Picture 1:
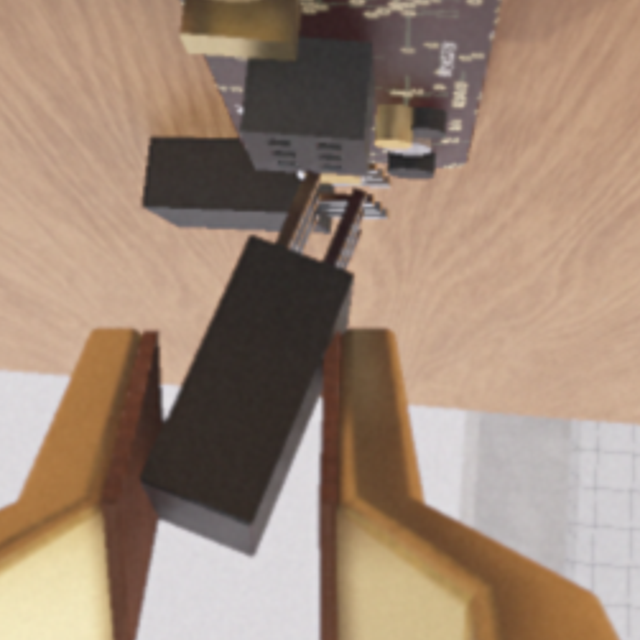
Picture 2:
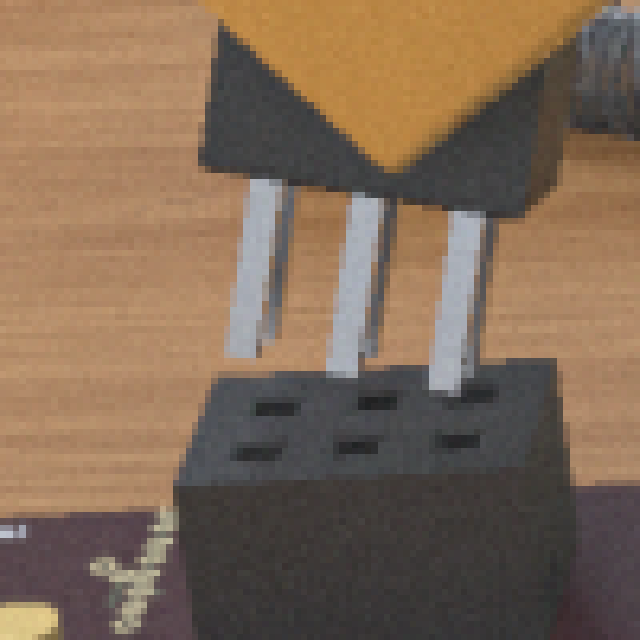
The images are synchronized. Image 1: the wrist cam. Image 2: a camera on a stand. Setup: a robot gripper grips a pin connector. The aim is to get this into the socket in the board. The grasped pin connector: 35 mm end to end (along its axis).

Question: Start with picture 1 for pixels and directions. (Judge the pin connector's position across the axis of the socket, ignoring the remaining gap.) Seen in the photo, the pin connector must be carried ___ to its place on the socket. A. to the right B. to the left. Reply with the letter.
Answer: B

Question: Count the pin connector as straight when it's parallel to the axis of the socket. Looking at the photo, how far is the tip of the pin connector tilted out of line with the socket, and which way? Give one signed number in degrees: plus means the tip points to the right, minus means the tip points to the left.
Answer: 17°

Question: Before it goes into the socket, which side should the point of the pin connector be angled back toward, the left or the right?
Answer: It should be angled back toward the left.

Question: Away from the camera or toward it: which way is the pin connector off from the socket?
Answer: toward

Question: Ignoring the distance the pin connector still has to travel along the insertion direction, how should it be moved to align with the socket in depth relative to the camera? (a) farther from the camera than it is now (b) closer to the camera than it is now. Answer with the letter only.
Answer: a

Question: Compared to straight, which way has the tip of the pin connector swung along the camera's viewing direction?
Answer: Away from the camera

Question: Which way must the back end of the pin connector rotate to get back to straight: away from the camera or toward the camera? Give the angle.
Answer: Away from the camera, 12°

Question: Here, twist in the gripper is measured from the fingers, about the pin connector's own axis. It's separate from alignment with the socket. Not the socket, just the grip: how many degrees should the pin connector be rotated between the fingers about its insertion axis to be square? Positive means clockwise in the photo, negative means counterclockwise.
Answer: -3°

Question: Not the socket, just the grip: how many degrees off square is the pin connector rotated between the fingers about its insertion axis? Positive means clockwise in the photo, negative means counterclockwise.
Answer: 3°

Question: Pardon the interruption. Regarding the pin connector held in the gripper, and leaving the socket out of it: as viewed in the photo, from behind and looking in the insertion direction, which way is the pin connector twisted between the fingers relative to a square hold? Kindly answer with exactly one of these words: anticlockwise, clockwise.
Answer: clockwise
